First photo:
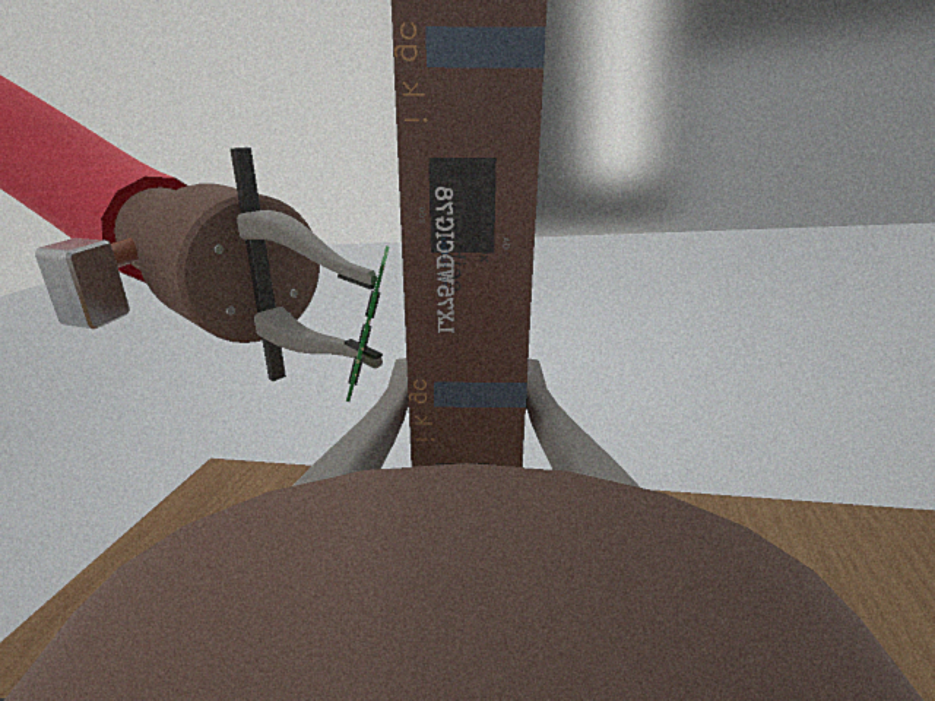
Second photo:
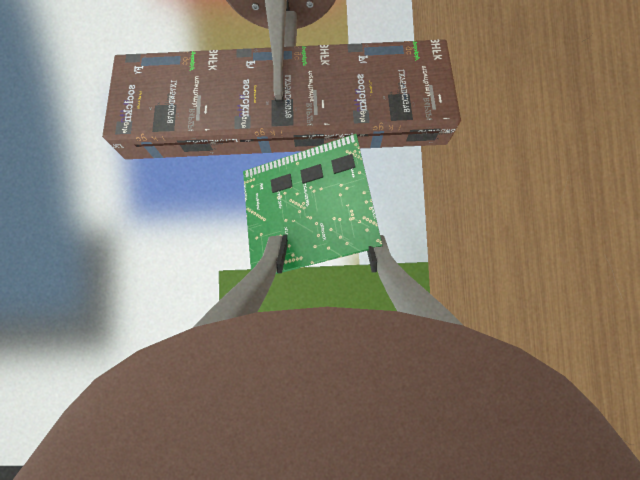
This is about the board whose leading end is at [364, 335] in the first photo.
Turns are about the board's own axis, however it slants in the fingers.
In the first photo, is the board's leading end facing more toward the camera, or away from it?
Toward

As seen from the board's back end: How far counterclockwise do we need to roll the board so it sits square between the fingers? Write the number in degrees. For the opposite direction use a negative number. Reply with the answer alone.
-17

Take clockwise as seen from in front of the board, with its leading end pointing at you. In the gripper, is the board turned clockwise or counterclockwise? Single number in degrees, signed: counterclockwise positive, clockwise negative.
-17
